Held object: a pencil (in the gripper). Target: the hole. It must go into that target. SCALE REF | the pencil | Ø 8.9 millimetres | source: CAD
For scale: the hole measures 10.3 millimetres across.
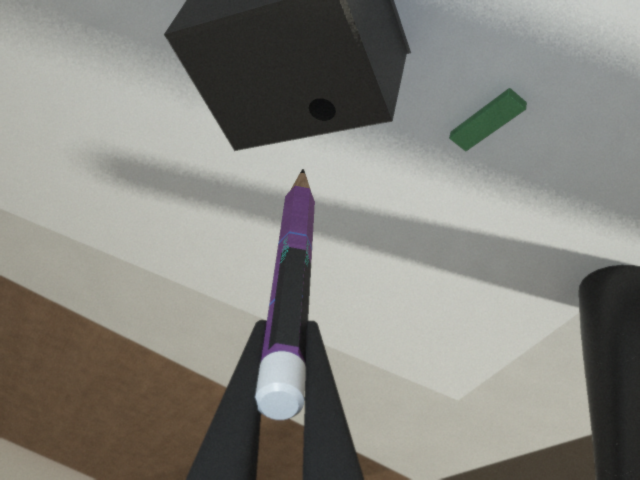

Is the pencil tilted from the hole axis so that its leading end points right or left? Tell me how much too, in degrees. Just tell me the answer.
left, 5°

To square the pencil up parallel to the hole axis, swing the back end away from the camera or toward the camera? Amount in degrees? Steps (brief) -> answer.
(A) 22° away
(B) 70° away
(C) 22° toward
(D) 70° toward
If it were straight, the pencil would be seen about 45° from end-on
It's seen about 23° from end-on
Its back end leans 45 - 23 = 22° toward the camera, so its leading end points away from the camera
Answer: A

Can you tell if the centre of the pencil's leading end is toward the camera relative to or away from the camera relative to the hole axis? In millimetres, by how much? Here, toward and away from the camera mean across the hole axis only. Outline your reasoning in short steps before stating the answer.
Leading end at (302, 170), hole at (322, 109)
Gap along the axis ≈ 40.1 mm
Pushed straight in, it lands at (327, 95)
Its miss has a component of 14.8 px toward the camera
Scale that way ≈ 2.17 px/mm
Offset = 14.8 / 2.17 = 6.8 mm
Answer: toward, 6.8 mm
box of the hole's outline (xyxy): [308, 98, 335, 120]
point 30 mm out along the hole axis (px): (304, 163)
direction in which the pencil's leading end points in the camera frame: [0.02, -0.49, 0.87]
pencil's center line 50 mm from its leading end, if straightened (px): (262, 292)
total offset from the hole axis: 6.8 mm
